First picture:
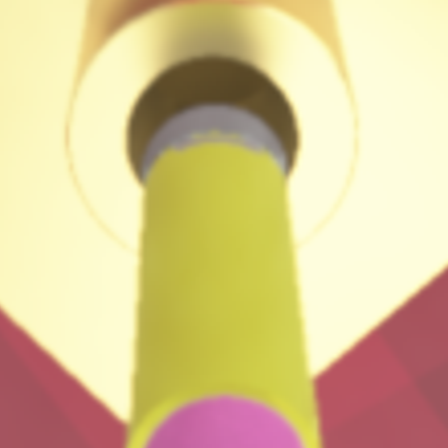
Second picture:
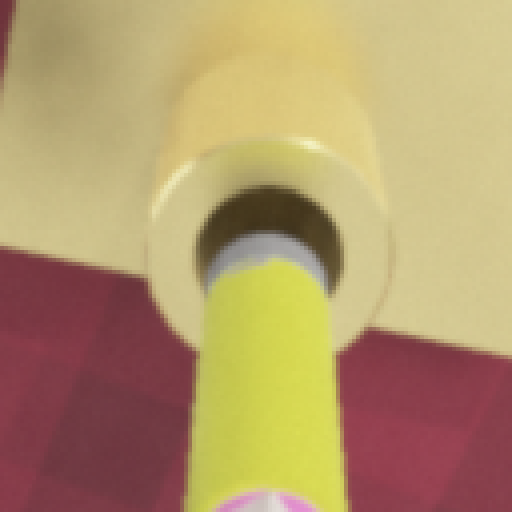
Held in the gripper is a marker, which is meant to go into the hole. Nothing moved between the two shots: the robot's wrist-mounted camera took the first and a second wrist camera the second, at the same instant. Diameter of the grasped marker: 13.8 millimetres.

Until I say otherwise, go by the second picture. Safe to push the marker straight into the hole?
Yes. It's lined up and straight, so push it straight in.
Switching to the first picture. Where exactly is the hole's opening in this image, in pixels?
(212, 140)
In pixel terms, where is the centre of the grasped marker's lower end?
(214, 170)
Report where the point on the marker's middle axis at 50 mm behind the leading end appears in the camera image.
(221, 402)
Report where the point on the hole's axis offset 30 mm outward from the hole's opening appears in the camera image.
(214, 256)
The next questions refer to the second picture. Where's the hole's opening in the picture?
(269, 258)
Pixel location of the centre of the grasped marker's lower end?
(266, 288)
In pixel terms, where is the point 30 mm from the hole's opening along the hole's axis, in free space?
(270, 360)
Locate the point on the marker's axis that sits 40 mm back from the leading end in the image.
(265, 443)
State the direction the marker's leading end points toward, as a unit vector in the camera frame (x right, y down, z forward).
[0.00, -0.41, 0.91]
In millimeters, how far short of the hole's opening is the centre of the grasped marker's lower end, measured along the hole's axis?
9 mm
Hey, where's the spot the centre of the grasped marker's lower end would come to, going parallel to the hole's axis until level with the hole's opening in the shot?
(265, 259)
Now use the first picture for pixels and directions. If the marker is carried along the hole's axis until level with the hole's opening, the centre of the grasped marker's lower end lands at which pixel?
(213, 137)
